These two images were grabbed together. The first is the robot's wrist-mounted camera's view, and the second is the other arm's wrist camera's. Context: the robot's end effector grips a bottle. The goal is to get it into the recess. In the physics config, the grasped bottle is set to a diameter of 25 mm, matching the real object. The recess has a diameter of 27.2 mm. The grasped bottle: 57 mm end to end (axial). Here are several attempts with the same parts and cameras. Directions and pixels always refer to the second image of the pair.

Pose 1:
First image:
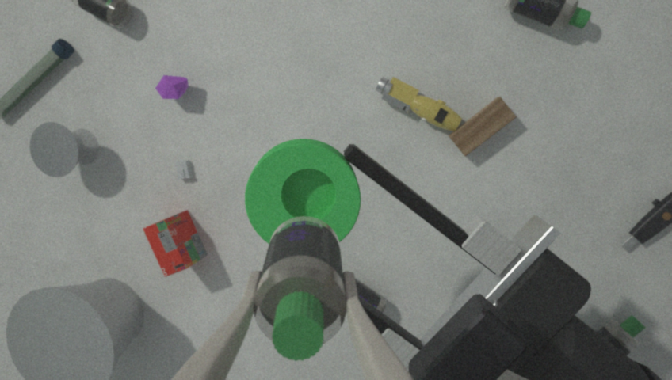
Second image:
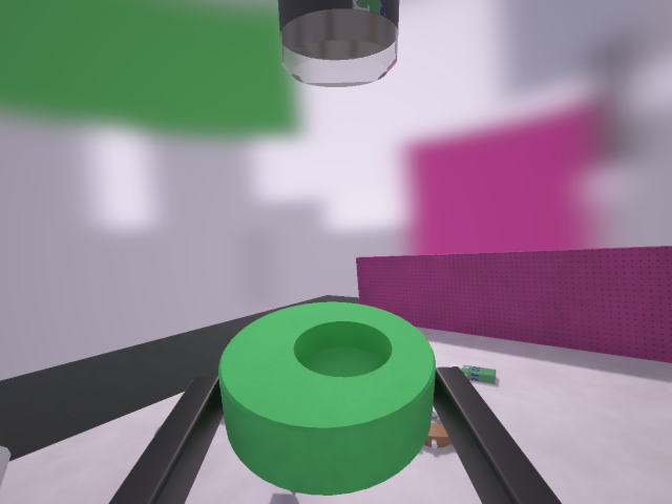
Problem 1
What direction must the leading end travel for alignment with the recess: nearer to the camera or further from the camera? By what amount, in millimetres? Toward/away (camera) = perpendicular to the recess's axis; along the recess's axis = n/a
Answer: 0.0 mm
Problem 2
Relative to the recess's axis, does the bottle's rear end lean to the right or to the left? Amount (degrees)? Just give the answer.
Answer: 0°
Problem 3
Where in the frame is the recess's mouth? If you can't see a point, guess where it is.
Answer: [342, 344]
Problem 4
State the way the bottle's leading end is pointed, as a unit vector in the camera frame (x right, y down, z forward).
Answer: [0.02, 0.97, 0.26]

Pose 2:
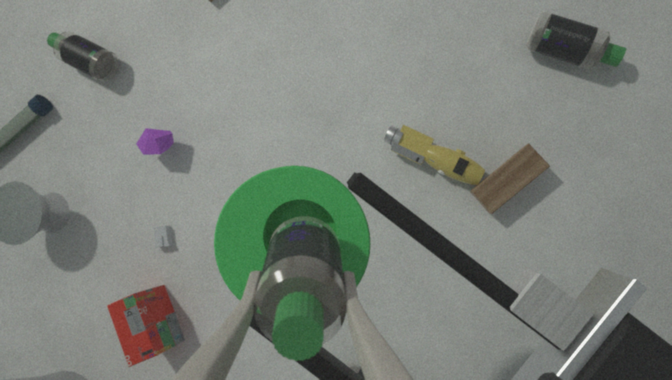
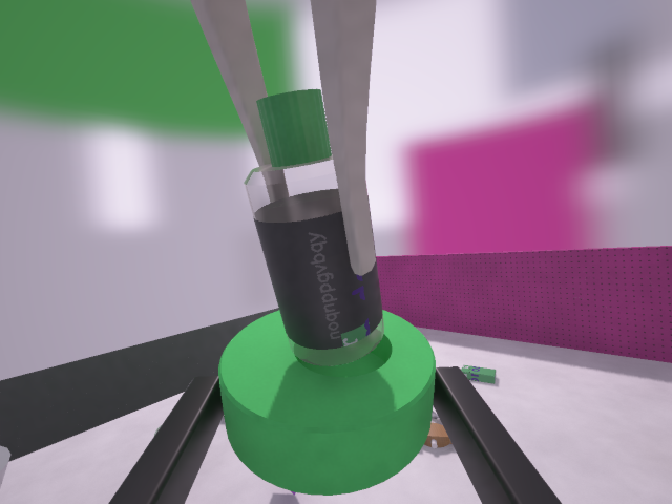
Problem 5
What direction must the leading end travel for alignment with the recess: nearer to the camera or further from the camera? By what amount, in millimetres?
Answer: 3.5 mm further
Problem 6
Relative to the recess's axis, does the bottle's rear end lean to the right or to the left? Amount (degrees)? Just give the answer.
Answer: 8° left
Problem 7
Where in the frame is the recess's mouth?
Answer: [342, 344]
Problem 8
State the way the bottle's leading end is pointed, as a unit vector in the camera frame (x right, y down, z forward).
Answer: [0.17, 0.91, 0.38]

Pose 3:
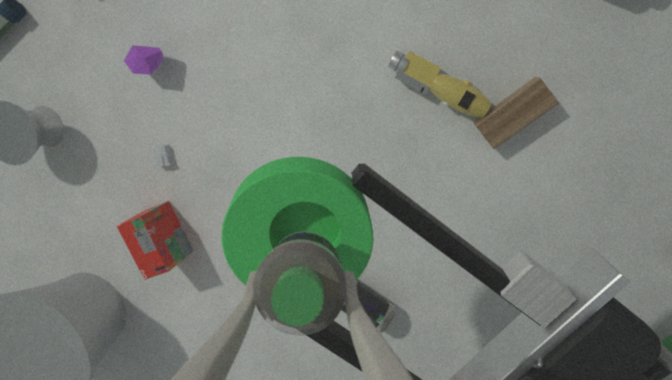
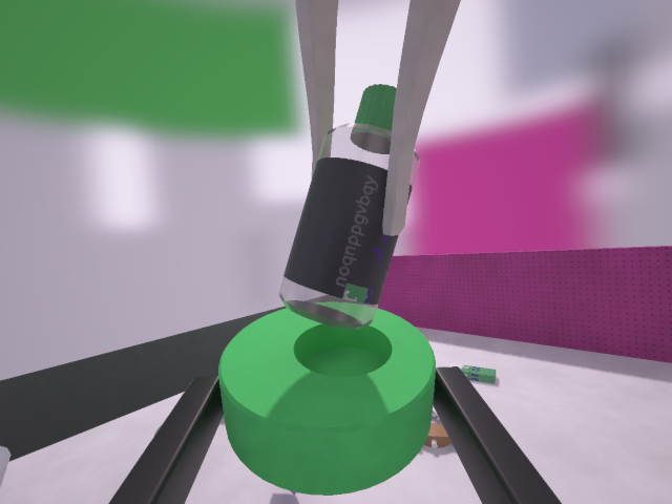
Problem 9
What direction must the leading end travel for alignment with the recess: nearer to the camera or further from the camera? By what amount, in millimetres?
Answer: 4.1 mm further
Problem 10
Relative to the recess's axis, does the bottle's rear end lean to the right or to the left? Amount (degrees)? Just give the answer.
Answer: 18° right
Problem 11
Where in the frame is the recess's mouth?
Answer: [342, 344]
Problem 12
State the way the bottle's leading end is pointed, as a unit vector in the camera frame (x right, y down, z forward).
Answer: [-0.28, 0.96, 0.00]
